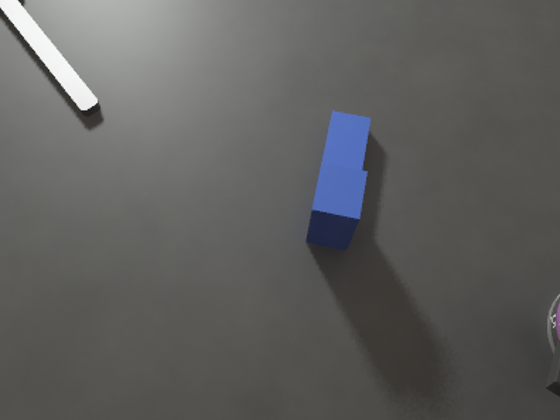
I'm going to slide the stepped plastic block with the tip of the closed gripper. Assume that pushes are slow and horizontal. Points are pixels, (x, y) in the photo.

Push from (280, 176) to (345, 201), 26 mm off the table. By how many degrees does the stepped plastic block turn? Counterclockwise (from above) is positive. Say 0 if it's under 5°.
28
